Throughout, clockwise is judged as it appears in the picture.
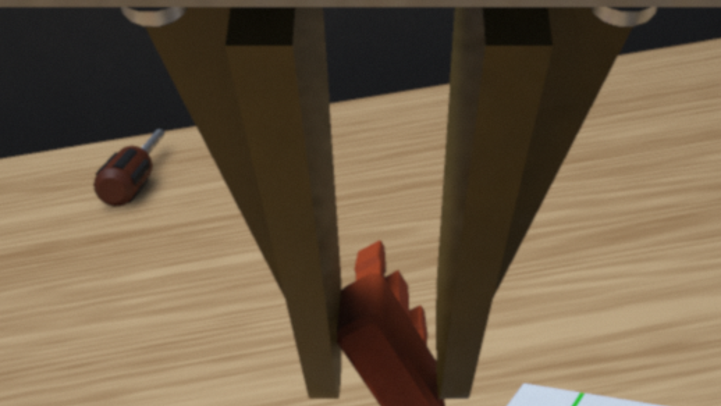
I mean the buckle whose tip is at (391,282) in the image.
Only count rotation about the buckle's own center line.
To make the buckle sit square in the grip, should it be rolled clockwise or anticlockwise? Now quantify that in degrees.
Clockwise, 30°
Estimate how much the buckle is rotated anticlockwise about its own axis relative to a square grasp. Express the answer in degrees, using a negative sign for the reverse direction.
30
